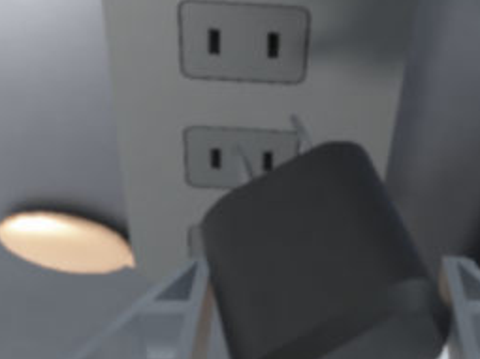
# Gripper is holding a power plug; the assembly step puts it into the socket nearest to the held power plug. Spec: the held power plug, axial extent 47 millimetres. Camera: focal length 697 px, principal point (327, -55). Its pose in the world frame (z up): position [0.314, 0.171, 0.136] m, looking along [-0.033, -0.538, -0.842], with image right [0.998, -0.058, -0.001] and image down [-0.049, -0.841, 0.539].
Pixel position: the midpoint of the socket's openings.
(243, 43)

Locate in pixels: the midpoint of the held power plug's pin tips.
(268, 138)

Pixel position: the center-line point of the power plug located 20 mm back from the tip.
(299, 220)

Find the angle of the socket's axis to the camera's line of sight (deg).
41

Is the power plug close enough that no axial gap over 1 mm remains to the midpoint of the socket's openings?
no

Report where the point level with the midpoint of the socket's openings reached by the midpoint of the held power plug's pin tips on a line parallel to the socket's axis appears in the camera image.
(274, 72)

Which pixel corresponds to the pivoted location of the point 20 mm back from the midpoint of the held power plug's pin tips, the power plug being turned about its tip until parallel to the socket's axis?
(260, 226)

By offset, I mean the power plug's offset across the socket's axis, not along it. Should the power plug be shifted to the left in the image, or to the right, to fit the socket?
It should be shifted to the left.

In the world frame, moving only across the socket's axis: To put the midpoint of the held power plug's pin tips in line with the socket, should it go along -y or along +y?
+y

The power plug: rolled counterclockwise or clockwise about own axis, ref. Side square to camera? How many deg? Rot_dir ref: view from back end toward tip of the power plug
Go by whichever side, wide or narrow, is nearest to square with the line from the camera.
8° counterclockwise

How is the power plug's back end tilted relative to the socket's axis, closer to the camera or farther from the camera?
closer

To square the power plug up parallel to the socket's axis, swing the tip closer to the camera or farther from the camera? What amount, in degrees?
3° closer

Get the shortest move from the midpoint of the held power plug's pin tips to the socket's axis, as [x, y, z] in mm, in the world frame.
[-5.9, 8.8, 0.0]

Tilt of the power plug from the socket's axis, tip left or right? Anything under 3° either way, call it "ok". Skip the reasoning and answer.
left

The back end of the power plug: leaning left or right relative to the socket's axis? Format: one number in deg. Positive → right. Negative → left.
20

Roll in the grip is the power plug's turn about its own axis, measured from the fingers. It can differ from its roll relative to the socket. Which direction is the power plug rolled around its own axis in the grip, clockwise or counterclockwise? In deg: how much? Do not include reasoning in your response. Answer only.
19° counterclockwise

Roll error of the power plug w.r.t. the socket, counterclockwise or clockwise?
counterclockwise

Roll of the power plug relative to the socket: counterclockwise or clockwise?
counterclockwise

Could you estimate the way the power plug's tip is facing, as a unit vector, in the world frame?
[-0.34, 0.02, -0.94]

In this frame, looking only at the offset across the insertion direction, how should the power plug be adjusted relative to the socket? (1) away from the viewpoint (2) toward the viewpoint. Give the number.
2

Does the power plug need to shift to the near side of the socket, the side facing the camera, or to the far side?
near

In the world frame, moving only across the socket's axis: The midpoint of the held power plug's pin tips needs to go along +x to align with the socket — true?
no
